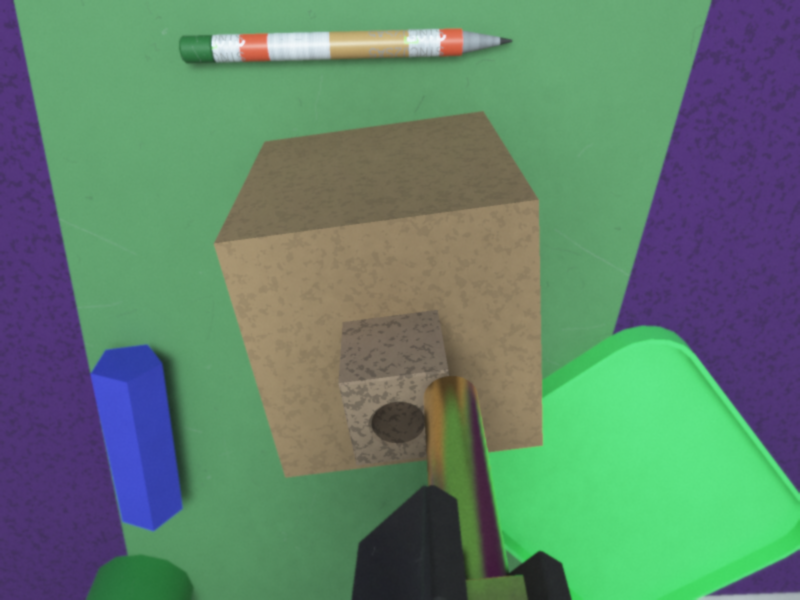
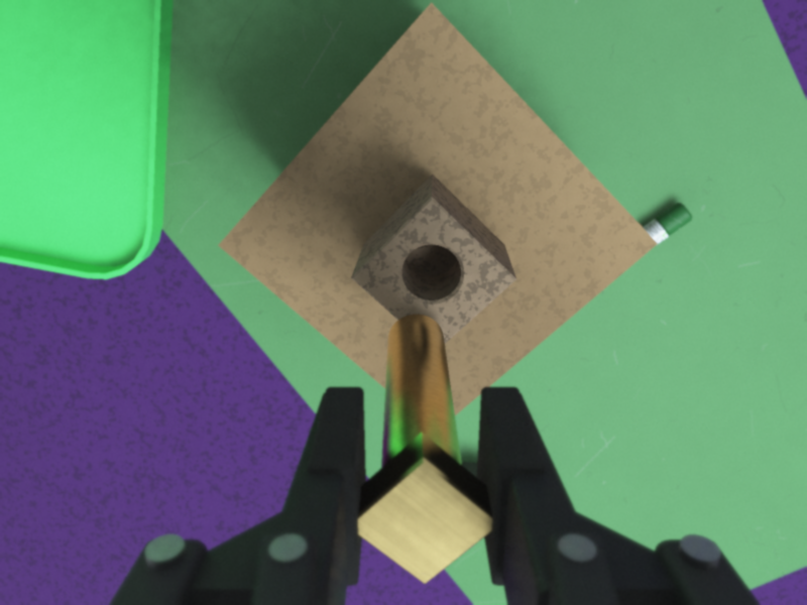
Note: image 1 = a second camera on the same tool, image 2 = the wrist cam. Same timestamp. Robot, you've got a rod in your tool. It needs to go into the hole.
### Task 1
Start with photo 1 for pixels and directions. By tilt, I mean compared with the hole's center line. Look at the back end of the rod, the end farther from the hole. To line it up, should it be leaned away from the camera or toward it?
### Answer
Away

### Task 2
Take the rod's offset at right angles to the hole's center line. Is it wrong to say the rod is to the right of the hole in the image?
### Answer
No

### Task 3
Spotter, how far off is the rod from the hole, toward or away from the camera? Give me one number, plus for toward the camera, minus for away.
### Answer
+10.0 mm

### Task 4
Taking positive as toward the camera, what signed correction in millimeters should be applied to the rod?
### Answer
-10.0 mm

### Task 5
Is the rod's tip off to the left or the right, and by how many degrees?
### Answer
The right, 2°
